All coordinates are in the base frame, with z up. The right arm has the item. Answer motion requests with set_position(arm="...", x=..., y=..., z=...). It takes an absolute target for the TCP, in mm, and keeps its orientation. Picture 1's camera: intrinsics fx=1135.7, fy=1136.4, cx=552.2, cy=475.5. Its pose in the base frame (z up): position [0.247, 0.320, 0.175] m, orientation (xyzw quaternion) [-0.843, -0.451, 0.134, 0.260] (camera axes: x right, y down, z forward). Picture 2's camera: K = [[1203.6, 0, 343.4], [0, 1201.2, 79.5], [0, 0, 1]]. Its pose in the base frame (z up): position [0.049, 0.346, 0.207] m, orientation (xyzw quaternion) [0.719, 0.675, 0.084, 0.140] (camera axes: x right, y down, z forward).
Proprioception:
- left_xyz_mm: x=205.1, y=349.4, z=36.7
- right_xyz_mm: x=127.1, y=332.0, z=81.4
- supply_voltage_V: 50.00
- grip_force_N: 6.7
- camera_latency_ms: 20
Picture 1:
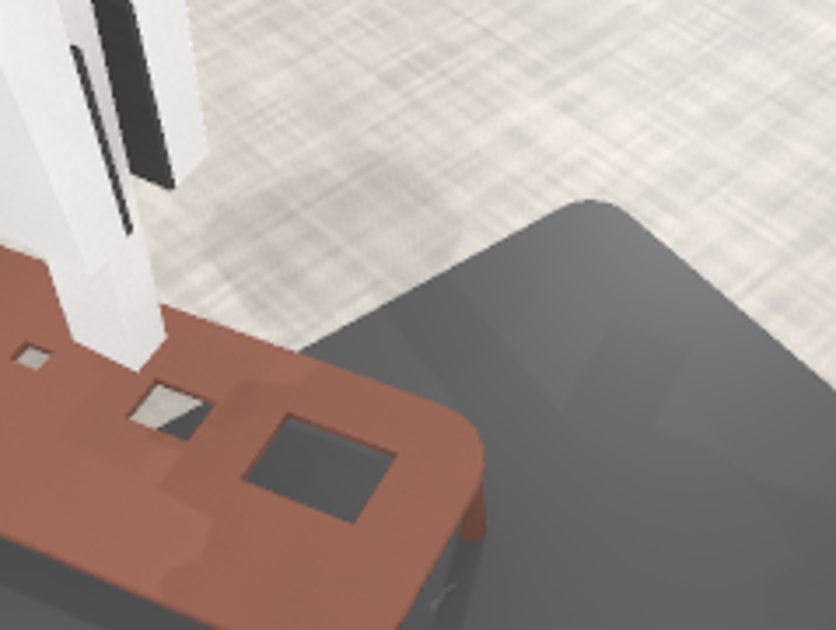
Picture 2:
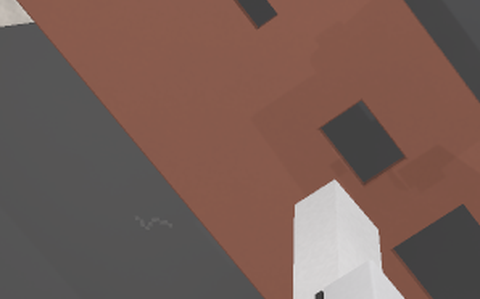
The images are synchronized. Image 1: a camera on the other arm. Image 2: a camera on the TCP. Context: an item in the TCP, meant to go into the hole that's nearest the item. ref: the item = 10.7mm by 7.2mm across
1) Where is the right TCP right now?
x=127.1, y=332.0, z=81.4
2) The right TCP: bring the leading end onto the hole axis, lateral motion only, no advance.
set_position(arm="right", x=124.4, y=334.7, z=81.4)
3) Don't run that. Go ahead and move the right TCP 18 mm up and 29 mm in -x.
set_position(arm="right", x=98.1, y=332.0, z=99.4)
